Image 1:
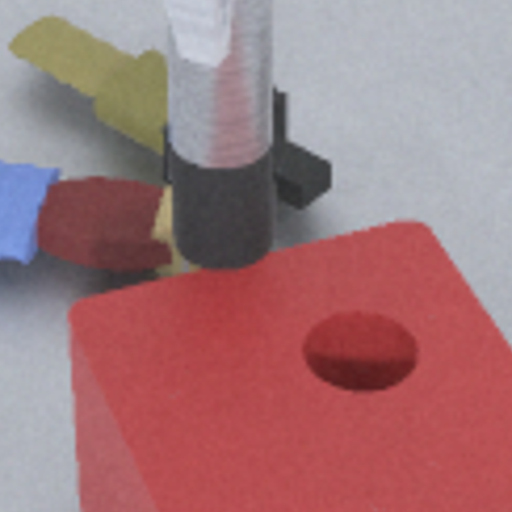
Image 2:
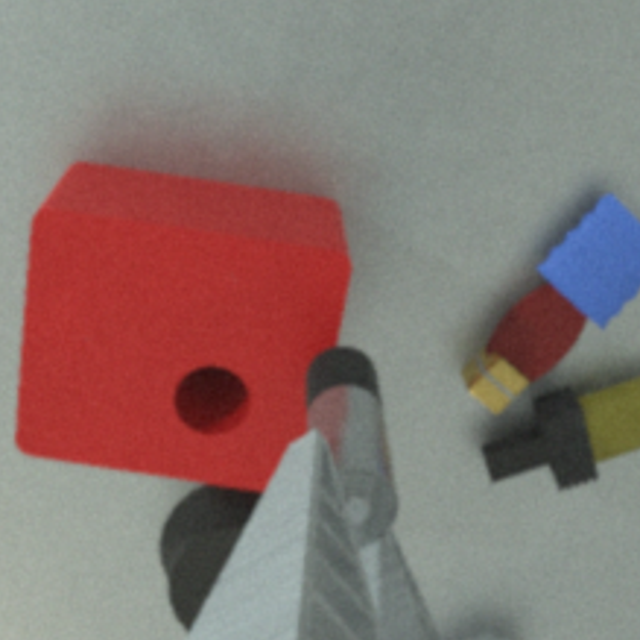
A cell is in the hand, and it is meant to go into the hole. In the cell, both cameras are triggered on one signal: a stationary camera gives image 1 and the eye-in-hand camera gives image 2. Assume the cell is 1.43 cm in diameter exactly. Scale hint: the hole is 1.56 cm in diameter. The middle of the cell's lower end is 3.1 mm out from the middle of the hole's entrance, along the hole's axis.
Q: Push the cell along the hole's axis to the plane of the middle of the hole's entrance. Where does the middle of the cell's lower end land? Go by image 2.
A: (340, 371)
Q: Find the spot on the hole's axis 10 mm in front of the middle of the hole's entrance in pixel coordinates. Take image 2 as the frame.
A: (209, 423)
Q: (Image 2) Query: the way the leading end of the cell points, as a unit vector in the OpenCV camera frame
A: [0.04, -0.35, 0.94]
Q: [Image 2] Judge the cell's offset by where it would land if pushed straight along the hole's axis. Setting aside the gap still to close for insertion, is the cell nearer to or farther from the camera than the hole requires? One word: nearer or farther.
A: nearer
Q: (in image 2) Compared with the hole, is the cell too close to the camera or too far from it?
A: Too close
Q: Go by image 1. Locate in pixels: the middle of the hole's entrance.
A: (360, 351)
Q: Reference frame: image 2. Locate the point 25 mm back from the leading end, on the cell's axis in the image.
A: (347, 436)
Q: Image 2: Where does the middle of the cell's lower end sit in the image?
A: (341, 378)
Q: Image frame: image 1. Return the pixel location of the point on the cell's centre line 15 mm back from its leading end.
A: (221, 158)
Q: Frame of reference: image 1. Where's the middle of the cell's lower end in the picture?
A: (223, 238)
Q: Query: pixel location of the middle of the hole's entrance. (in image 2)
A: (212, 401)
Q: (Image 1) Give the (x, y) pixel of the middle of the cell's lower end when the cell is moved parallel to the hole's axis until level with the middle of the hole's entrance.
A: (223, 255)
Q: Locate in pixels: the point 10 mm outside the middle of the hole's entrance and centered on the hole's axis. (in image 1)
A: (362, 295)
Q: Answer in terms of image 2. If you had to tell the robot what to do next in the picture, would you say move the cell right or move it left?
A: I'd say move it left.
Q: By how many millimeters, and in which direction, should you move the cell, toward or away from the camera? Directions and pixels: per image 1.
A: 18.8 mm toward the camera
